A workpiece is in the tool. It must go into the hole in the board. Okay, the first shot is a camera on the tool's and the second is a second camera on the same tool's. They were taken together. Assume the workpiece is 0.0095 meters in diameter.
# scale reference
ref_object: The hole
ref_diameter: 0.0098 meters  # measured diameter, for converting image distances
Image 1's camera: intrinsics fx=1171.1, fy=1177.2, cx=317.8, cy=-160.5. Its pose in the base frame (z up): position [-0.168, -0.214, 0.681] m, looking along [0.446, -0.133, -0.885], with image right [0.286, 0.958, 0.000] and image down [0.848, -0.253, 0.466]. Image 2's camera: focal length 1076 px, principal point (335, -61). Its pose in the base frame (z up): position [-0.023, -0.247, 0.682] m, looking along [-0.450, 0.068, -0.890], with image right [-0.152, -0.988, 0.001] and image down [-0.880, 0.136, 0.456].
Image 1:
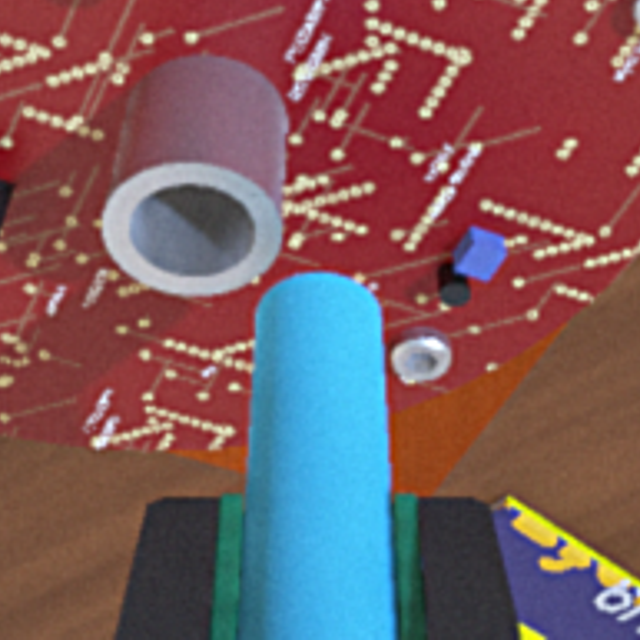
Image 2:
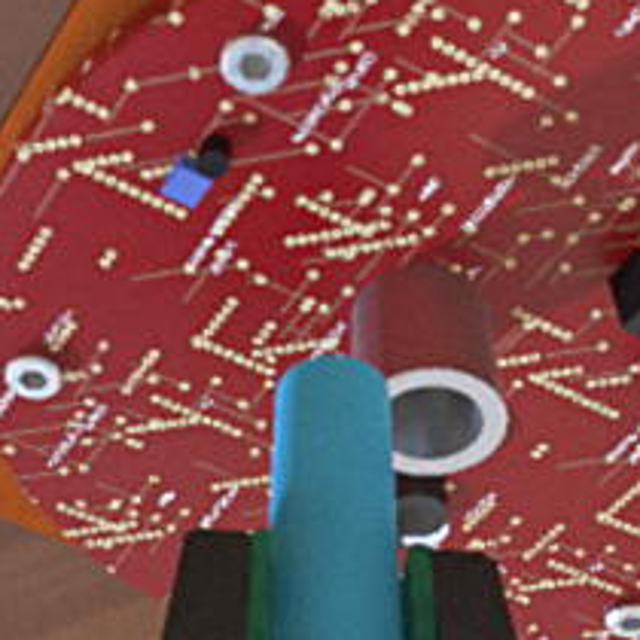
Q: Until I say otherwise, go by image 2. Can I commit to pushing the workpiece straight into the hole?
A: No. Shift the workpiece 8 mm right and 8 mm to the far side. Then guide it straight in.
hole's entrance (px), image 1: (192, 231)
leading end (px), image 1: (318, 307)
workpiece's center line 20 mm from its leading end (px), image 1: (318, 571)
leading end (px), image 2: (333, 385)
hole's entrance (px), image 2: (430, 423)
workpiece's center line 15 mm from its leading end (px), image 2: (333, 556)
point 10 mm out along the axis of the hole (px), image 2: (439, 528)
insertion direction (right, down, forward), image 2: [0.00, -0.46, 0.89]
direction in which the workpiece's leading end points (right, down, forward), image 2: [0.00, -0.46, 0.89]
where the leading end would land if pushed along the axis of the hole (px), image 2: (333, 367)
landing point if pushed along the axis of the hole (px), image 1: (318, 286)
